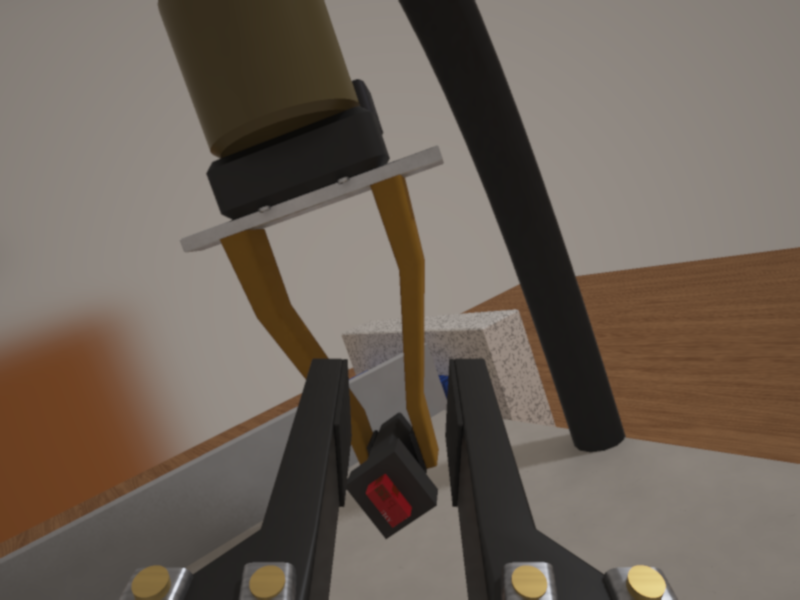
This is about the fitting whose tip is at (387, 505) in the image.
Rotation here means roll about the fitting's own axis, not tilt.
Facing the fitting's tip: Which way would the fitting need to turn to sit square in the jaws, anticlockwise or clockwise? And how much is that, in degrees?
19° clockwise
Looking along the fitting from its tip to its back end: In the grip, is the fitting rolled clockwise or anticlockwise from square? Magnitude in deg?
19° anticlockwise
